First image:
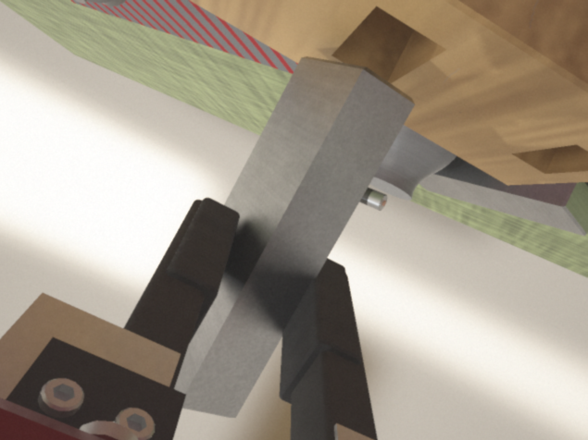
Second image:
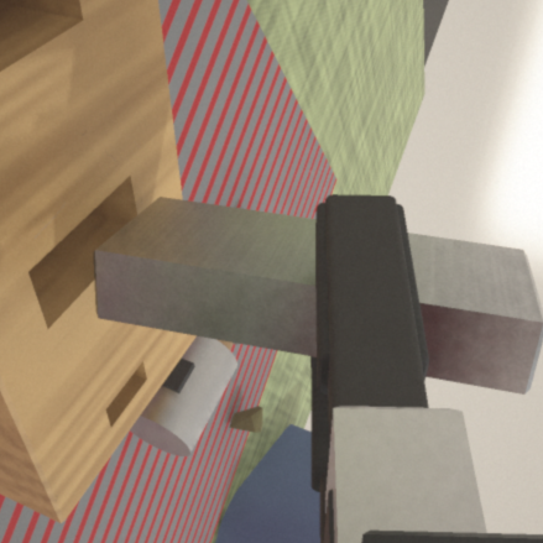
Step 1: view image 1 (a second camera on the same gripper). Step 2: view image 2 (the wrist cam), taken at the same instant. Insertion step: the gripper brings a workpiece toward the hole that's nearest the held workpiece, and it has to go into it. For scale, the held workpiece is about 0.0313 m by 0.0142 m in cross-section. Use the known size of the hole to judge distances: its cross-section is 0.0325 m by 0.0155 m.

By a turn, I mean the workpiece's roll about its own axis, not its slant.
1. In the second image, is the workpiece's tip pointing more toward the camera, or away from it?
Away

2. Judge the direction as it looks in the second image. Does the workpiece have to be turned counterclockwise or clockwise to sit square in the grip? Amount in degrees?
Counterclockwise, 18°

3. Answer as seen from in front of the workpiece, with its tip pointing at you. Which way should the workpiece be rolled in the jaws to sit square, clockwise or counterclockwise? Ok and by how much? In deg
Clockwise, 18°
